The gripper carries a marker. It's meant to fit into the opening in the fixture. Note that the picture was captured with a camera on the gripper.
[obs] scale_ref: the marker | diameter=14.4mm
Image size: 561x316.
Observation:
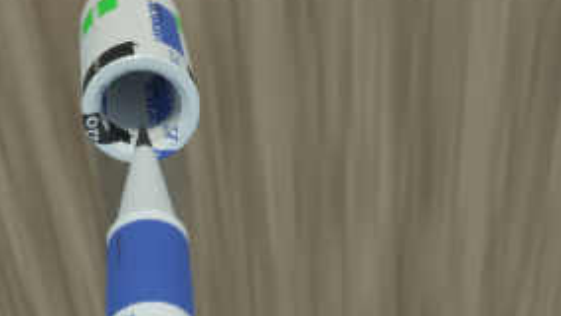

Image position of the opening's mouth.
[141, 112]
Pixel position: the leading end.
[142, 129]
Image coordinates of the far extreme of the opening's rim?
[146, 148]
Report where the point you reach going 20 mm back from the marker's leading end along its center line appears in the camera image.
[145, 190]
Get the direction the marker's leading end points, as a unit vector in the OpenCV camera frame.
[-0.04, -0.70, 0.71]
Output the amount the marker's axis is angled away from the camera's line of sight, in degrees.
34 deg
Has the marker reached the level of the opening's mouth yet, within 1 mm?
No
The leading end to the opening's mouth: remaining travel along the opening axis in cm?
0.74 cm
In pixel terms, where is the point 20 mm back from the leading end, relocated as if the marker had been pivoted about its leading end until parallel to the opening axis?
[149, 180]
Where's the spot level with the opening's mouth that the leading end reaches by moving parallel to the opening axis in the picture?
[140, 112]
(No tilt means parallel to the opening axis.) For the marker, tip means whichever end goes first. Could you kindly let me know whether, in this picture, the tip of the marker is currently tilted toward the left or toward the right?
The tip is tilted toward the right.
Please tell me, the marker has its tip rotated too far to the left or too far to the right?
Too far to the right.
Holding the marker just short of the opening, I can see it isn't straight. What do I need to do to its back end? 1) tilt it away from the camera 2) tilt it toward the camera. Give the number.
2
